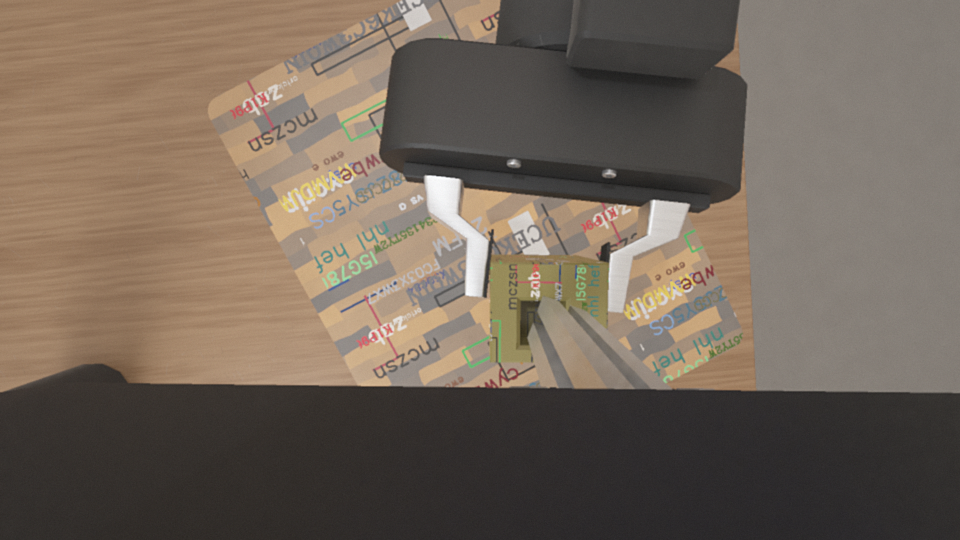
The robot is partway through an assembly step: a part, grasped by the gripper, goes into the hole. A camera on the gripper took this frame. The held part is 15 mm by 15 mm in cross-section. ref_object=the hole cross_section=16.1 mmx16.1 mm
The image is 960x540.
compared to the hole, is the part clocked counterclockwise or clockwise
clockwise
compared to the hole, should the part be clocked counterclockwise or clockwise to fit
counterclockwise
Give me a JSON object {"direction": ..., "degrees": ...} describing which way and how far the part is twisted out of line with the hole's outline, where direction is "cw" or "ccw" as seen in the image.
{"direction": "cw", "degrees": 19}
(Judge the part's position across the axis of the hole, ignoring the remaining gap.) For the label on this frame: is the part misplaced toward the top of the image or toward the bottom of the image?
Top
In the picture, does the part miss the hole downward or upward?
It misses upward in the picture.
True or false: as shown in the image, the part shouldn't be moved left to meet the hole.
False
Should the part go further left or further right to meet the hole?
left
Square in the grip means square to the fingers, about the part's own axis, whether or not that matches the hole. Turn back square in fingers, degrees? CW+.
-19°
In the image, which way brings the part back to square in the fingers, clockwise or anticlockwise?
anticlockwise
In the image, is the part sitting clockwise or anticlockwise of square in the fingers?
clockwise
